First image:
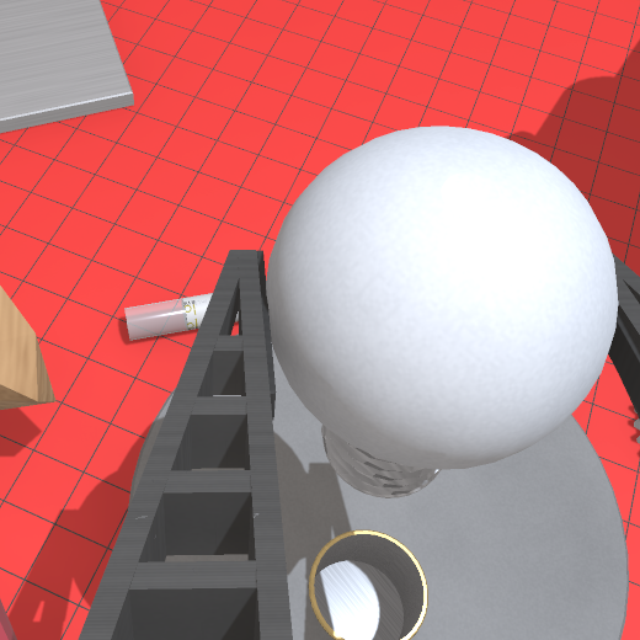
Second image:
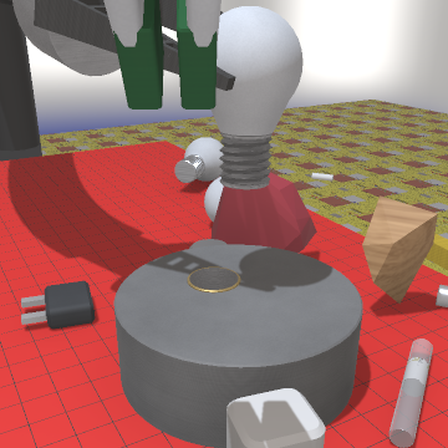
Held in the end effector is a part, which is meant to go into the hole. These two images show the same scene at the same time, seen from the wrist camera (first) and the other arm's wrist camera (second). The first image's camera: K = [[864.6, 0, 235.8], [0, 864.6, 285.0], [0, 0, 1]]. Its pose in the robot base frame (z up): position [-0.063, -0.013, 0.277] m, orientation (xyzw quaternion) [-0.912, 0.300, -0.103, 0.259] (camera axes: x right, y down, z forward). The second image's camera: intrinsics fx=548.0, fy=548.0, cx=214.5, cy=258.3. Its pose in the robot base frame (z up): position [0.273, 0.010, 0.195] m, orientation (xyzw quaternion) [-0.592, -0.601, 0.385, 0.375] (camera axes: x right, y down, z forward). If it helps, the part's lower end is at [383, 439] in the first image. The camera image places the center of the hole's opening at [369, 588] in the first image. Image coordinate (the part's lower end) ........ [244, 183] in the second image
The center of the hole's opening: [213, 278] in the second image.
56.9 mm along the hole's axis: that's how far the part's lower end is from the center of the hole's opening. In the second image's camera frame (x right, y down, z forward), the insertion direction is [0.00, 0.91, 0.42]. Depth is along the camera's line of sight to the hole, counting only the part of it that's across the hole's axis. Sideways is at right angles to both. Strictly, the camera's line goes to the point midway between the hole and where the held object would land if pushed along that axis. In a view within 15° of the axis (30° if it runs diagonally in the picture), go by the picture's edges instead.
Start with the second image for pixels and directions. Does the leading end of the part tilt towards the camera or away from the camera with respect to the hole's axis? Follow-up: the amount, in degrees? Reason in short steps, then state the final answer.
If it were straight, the part would be seen about 73° from end-on
It's seen about 75° from end-on
Its back end leans 75 - 73 = 2° away from the camera, so its leading end points towards the camera
So: 2 degrees towards

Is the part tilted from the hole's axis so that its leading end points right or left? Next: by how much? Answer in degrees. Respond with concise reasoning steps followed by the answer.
Leading end at [244, 183]
50 mm back along its center line: [248, 79]
If it were straight, that would be at [246, 79]
The difference has a component of 1.8 px right
At about 2.14 px/mm, that's 1.8 / 2.14 = 0.8 mm
Its back end leans asin(0.8 / 50) = 1° that way, so its leading end points left
So: 1 degree left

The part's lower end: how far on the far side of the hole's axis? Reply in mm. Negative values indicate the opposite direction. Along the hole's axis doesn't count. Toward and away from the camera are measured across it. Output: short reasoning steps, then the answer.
The second image: leading end at [244, 183], hole at [213, 278]
The first image: leading end at [383, 439], hole at [369, 588]
Let g be the gap along the axis, d the offset away from the second image's camera, and s the offset to the right in the second image
s ≈ 15.9 mm
In the second image it looks 47.8 mm out along the axis: 0.89 g + 0.45 d - 0.01 s = 47.8
In the first image it looks 25.6 mm out along the axis: 0.28 g - 0.92 d + 0.26 s = 25.6
Solving: g = 56.9 mm, d = -6.0 mm
So: -6.0
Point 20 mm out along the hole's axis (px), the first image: [383, 567]
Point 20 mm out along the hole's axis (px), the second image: [213, 245]
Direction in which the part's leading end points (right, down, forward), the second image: [-0.01, 0.92, 0.38]
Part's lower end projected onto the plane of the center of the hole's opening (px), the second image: [242, 283]
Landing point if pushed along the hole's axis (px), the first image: [345, 523]

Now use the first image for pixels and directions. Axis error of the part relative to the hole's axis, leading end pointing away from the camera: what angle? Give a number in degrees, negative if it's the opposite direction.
2

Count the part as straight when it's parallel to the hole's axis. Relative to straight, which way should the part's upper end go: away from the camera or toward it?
Its upper end should go away from the camera.
